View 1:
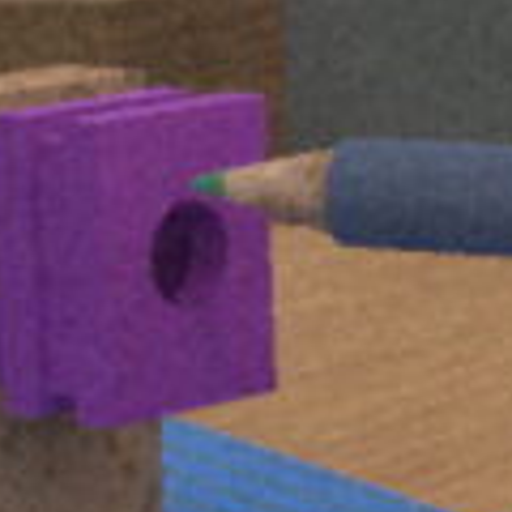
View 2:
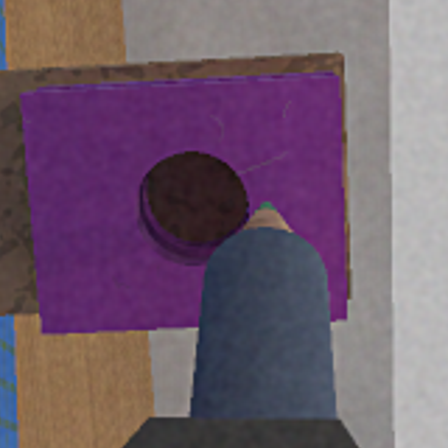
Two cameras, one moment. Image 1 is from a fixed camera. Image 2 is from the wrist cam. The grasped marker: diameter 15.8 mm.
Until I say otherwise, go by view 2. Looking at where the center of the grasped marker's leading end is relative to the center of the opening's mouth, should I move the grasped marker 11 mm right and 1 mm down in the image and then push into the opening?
Not yet. That move goes the wrong way. Swing the grasped marker's tail end 15 degrees up in the image, pivoting on its leading end. Shift the grasped marker 11 mm left and 1 mm down in the image. Then slide it straight in.
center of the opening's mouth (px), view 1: (189, 254)
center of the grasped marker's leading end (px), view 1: (193, 183)
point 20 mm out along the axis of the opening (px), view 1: (288, 264)
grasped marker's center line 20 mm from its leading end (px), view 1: (314, 190)
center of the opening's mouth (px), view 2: (192, 209)
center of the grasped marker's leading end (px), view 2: (266, 206)
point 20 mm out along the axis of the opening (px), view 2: (185, 229)
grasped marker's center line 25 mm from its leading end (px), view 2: (265, 282)
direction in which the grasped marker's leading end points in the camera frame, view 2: [0.03, -0.51, 0.86]
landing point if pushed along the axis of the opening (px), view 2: (266, 205)
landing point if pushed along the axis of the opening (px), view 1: (186, 182)
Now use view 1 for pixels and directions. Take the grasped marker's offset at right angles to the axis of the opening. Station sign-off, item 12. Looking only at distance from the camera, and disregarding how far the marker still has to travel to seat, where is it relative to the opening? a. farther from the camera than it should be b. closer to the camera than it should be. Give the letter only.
b
